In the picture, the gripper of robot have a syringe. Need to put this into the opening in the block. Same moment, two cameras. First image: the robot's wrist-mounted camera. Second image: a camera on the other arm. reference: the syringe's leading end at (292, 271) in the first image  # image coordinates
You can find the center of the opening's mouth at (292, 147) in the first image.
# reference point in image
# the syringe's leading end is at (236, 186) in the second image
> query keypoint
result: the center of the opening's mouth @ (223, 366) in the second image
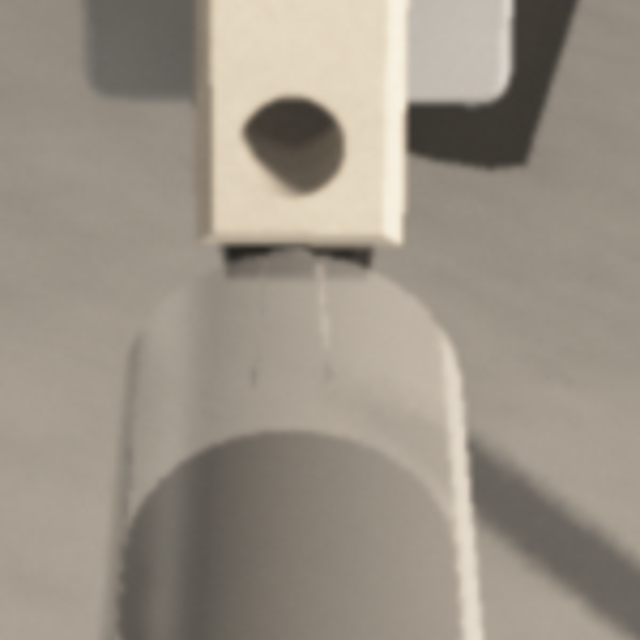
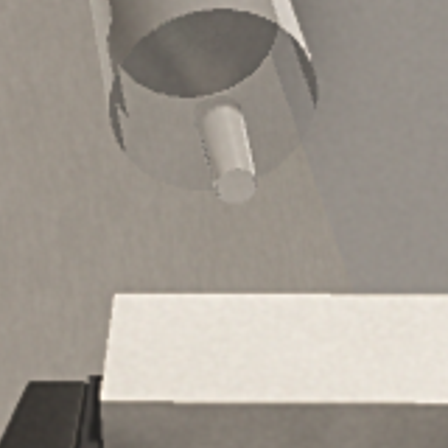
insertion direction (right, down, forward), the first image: [-0.02, -0.40, 0.92]
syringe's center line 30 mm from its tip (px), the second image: (199, 45)
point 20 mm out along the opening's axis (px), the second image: (229, 239)
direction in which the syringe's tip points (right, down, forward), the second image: [0.18, 0.57, -0.80]
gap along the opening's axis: 29.5 mm
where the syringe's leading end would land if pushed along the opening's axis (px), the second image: (227, 365)
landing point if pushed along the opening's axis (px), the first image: (292, 143)

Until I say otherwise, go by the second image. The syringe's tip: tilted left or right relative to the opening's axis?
right

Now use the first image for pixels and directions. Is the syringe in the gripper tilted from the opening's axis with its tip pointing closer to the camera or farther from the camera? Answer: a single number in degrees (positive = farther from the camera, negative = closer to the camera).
-9.8
